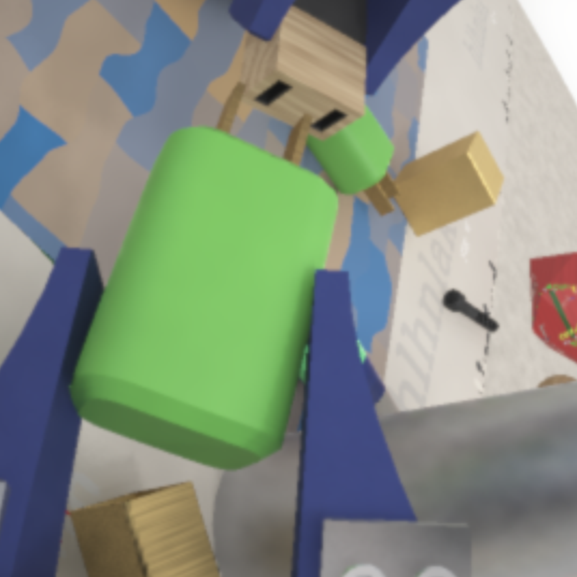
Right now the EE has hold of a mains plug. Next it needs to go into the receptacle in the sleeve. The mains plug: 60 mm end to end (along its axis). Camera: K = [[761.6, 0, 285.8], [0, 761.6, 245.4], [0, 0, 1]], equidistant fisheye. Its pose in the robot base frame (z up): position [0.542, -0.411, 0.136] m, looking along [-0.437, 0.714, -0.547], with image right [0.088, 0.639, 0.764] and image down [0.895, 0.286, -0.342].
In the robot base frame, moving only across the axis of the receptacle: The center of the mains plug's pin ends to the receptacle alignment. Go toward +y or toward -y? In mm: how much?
8 mm +y
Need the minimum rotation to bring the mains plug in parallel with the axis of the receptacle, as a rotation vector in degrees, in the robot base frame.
[1, -2, 10]
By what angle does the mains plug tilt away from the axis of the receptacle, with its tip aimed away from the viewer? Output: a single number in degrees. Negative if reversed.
6
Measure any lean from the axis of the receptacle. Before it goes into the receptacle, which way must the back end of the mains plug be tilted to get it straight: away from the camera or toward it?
The back end must be tilted 6° away from the camera.
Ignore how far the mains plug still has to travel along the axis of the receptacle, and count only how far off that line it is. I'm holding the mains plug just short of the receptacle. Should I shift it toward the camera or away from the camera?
I should shift it away from the camera.
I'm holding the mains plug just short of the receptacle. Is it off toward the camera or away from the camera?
It's off toward the camera.
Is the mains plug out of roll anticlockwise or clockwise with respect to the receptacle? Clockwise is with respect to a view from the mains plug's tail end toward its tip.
Anticlockwise
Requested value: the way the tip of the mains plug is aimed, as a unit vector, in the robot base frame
[-0.95, 0.26, 0.18]
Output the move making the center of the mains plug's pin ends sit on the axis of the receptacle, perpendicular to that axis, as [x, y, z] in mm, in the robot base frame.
[0.8, 7.8, 0.4]
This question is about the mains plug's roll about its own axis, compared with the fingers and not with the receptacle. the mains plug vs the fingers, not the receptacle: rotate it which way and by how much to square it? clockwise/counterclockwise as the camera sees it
counterclockwise, 22°
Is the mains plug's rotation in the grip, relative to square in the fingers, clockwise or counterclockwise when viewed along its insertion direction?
Clockwise
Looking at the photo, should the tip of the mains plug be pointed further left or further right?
It should be pointed further left.
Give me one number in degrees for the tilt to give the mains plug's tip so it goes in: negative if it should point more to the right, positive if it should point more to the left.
+9°
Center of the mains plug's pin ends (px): [269, 107]
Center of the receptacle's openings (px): [301, 107]
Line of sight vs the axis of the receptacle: 55 deg
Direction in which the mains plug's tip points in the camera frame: [0.22, -0.83, 0.51]
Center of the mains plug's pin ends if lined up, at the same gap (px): [299, 127]
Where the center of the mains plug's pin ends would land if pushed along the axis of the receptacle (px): [271, 86]
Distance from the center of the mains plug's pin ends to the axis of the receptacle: 8 mm
